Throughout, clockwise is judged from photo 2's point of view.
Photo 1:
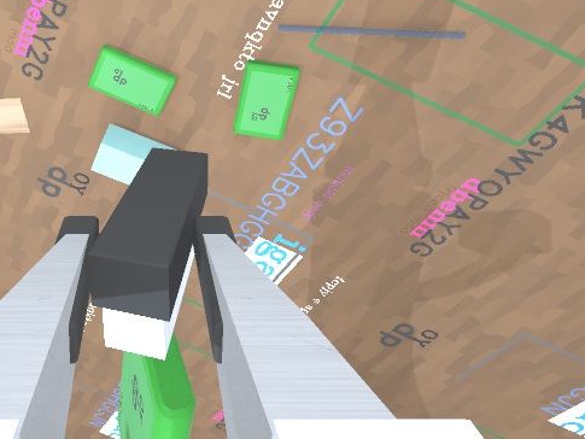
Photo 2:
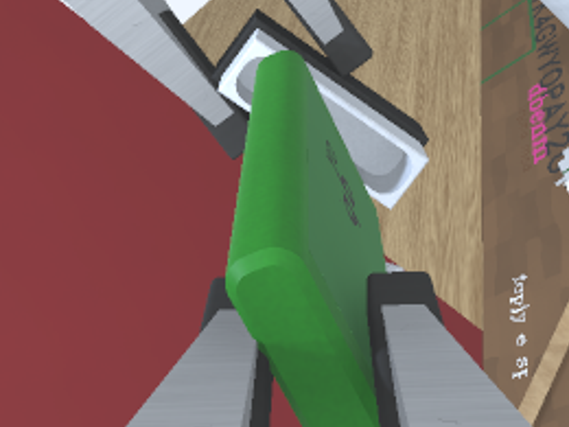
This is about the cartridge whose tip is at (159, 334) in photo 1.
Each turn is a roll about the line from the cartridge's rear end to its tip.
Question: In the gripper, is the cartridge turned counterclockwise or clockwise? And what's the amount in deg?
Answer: counterclockwise, 23°
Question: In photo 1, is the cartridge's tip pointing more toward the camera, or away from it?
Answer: toward
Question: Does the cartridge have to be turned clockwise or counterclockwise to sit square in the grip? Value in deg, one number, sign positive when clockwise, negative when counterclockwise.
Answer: 23
